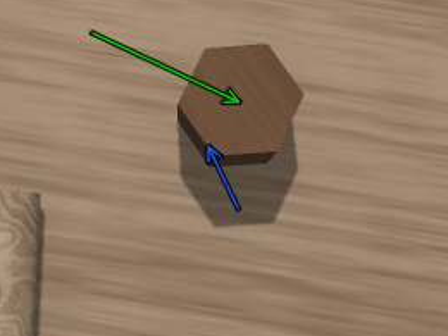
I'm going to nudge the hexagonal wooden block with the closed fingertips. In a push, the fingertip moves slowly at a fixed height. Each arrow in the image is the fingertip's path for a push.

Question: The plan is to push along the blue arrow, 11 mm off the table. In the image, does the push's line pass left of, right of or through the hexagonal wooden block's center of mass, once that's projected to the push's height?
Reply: Left of it

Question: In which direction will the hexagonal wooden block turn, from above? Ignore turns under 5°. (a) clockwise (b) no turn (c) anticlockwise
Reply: a
